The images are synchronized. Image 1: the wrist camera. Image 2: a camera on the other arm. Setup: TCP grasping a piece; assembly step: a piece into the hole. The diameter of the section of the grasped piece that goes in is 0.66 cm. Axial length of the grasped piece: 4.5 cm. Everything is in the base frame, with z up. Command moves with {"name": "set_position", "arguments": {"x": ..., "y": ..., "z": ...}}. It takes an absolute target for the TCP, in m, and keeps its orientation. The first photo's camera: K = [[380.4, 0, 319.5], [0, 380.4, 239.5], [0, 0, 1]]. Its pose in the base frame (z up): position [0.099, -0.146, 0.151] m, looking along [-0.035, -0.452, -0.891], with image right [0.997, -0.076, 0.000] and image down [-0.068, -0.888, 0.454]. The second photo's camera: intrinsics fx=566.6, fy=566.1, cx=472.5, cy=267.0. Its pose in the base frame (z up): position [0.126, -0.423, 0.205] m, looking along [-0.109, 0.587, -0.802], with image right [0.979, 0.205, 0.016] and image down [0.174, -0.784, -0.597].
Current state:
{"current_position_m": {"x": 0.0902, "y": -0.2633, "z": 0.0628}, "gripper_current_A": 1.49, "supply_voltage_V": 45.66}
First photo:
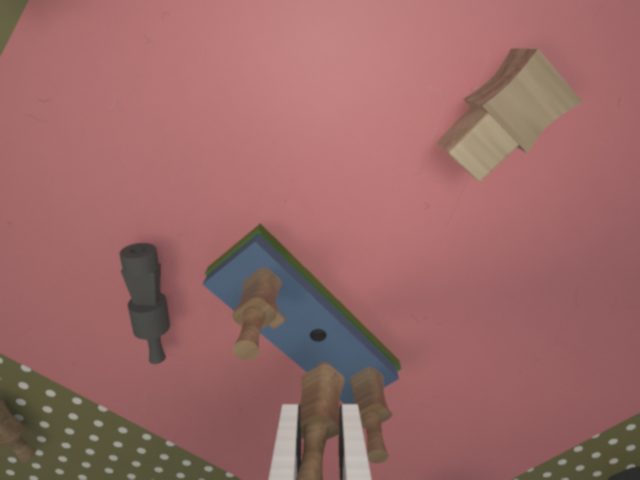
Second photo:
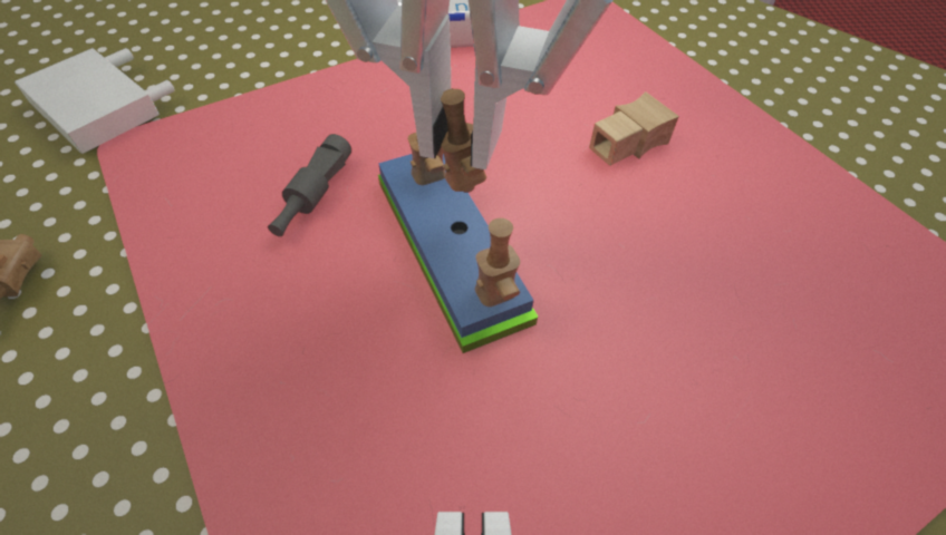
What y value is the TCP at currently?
-0.2633 m
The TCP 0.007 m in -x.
{"name": "set_position", "arguments": {"x": 0.0832, "y": -0.2633, "z": 0.0628}}
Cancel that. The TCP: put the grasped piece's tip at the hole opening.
{"name": "set_position", "arguments": {"x": 0.0874, "y": -0.2663, "z": 0.0399}}
